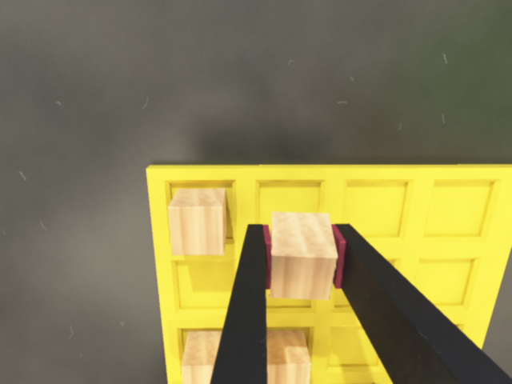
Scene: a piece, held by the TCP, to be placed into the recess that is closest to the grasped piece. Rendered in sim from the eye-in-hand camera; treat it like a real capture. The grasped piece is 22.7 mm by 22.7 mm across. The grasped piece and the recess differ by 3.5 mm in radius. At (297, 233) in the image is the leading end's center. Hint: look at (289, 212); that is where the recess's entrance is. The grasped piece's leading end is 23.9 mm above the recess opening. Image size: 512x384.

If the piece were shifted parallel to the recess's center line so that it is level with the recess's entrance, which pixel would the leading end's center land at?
(290, 212)
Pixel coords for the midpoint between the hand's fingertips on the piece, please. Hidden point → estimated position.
(297, 245)
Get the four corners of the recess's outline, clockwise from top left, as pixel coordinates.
(259, 183), (321, 183), (317, 239), (258, 240)
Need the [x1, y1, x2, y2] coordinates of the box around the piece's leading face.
[270, 211, 327, 253]
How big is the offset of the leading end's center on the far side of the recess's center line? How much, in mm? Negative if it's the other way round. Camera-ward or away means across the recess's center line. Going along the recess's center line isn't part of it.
-0.1
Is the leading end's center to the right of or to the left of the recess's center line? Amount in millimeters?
0.5 mm right
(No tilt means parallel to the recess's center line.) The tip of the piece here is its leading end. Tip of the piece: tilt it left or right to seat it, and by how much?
Left by 9°
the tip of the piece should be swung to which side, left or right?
left
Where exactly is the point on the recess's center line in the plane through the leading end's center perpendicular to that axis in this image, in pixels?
(296, 234)
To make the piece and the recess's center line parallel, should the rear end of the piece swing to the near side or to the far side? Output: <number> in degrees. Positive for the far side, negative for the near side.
-12
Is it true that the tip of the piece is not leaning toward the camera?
No
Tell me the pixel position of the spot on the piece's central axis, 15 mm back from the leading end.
(300, 258)
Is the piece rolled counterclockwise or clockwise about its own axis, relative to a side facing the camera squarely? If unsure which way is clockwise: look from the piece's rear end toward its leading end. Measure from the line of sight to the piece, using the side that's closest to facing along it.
Clockwise
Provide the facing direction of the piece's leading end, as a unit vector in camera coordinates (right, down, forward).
[0.05, -0.57, 0.82]
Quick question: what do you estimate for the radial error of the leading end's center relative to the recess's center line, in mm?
0.5
